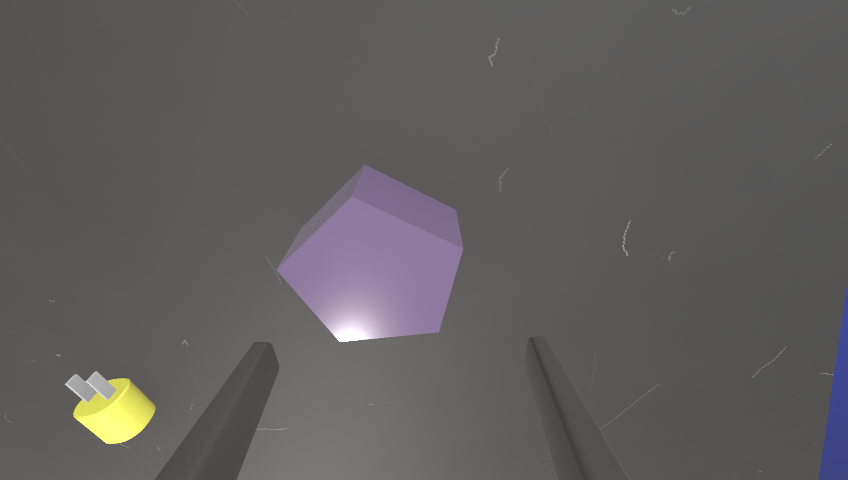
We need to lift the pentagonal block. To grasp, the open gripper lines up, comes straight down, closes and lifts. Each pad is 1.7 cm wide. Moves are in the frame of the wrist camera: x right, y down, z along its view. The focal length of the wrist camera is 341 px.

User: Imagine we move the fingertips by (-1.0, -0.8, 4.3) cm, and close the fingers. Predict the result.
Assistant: It's held firmly, and lifts cleanly.

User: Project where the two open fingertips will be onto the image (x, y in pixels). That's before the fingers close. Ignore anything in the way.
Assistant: (293, 308) and (480, 305)

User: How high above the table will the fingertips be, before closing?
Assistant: 0.9 cm
